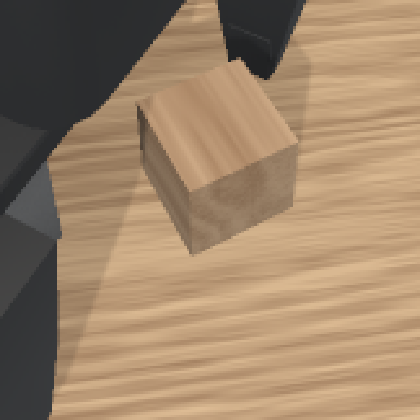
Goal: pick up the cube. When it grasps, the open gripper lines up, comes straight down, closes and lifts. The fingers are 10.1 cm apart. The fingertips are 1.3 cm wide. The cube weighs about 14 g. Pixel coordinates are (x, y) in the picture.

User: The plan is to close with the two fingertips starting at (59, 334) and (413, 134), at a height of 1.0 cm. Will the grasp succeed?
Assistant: Yes
